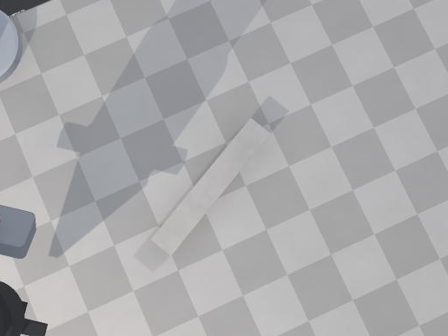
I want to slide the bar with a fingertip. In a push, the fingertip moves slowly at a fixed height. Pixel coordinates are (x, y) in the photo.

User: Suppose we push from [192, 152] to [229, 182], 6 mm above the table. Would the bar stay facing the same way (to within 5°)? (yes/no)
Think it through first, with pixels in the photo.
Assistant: In the photo, it goes mostly right.
The center of mass is at [211, 186].
The push's line passes above the center of mass.
Pushing right, above the center of mass, turns it clockwise.
Answer: no
